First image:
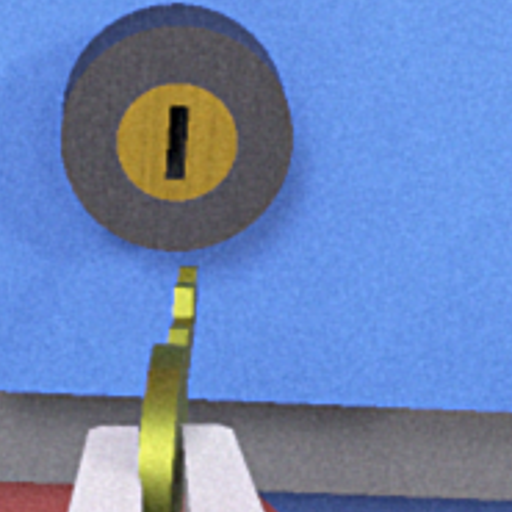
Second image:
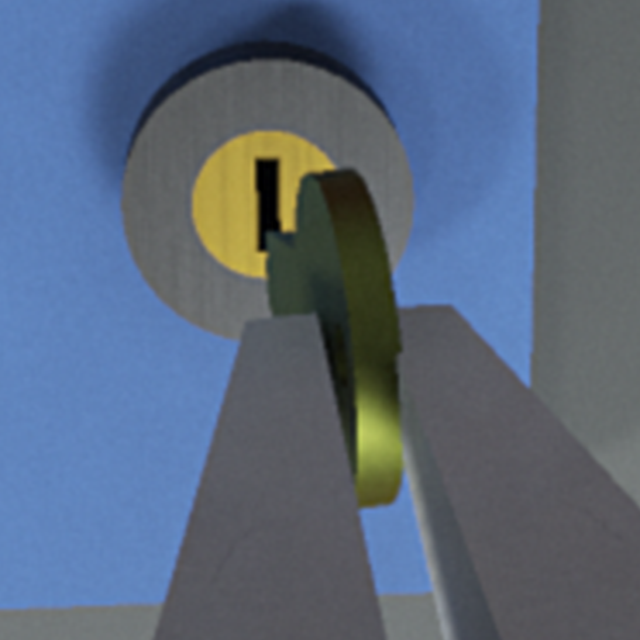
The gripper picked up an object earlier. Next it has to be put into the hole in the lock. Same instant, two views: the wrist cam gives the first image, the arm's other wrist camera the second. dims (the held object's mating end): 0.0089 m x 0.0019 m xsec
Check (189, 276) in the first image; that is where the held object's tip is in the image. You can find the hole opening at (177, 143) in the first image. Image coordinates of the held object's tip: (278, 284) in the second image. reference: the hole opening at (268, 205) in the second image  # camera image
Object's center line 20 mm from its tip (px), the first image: (172, 394)
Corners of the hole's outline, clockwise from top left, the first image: (169, 104), (189, 106), (184, 180), (164, 179)
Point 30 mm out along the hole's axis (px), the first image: (187, 237)
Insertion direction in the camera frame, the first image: [-0.04, -0.53, 0.85]
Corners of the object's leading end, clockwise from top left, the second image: (265, 268), (288, 266), (291, 299), (268, 302)
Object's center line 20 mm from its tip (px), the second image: (320, 317)
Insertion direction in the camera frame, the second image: [-0.06, -0.25, 0.97]
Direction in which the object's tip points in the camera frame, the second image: [-0.17, -0.05, 0.98]
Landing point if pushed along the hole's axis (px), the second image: (265, 176)
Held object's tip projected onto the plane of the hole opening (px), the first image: (177, 166)

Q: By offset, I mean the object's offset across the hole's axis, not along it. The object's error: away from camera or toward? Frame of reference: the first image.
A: Away from the camera.

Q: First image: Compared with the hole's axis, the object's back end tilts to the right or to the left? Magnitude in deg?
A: Left, 8 deg

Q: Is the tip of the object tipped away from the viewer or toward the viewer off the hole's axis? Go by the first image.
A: Toward

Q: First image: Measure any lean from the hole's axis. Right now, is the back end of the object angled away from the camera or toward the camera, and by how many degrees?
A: Away from the camera, 10 degrees
